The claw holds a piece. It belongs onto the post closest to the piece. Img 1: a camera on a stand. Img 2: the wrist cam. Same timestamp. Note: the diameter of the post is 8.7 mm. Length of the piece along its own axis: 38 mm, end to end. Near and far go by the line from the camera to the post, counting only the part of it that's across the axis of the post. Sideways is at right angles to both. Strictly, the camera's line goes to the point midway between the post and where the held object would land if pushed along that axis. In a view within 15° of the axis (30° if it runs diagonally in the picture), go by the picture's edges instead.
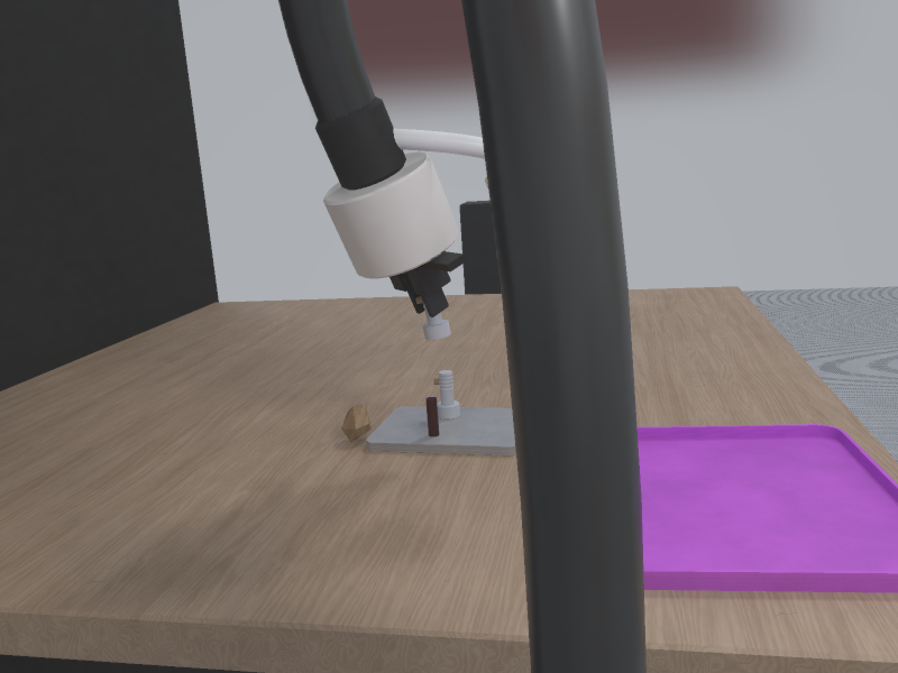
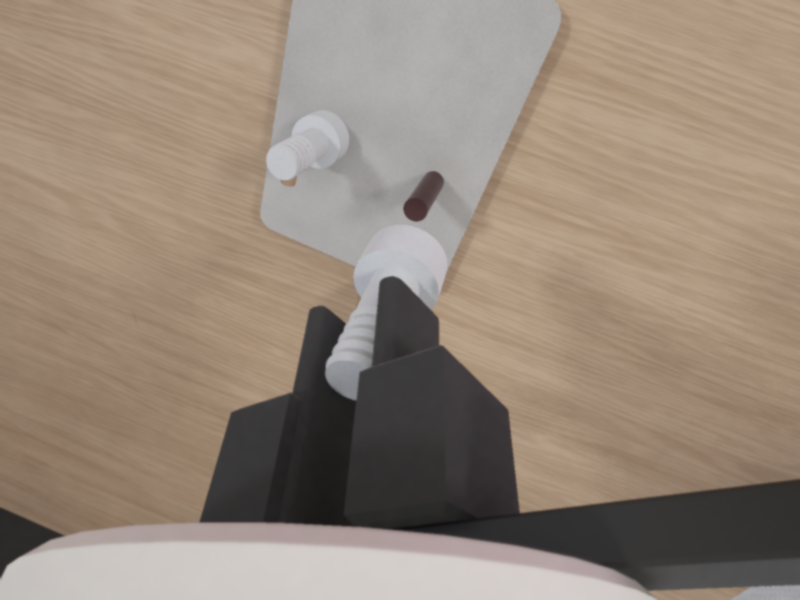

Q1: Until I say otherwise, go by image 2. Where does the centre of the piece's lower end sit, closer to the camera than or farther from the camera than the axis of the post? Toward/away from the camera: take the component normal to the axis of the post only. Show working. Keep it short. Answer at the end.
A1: Image 2: leading end at [407, 259], post at [415, 209]
Image 1: leading end at [438, 336], post at [431, 398]
Let g be the gap along the axis, d the offset away from image 2's camera, and s the offset to the right in image 2
s ≈ 5.2 mm
In image 2 it looks 10.9 mm out along the axis: 0.43 g + 0.9 d - 0.03 s = 10.9
In image 1 it looks 46.1 mm out along the axis: 0.95 g + 0.13 d - 0.27 s = 46.1
Solving: g = 51.7 mm, d = -12.4 mm
Answer: Closer

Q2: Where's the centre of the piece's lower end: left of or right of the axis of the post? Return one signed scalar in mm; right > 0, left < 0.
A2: +5.2

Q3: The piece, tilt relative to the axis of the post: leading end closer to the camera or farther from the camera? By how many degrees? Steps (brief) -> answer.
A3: Leading end at [407, 259]
30 mm back along its center line: [368, 348]
If it were straight, that would be at [367, 332]
The difference has a component of 14.8 px farther from the camera
At about 3.93 px/mm, that's 14.8 / 3.93 = 3.8 mm
Its rear end leans asin(3.8 / 30) = 7° that way, so its leading end points closer to the camera
Answer: 7° closer
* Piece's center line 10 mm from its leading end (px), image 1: [435, 323]
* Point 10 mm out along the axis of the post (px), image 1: [430, 386]
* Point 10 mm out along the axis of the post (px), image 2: [408, 221]
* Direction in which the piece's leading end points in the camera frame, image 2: [0.26, -0.64, 0.73]
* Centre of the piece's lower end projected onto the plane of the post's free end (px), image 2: [445, 188]
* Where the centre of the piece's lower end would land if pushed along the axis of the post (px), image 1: [442, 401]
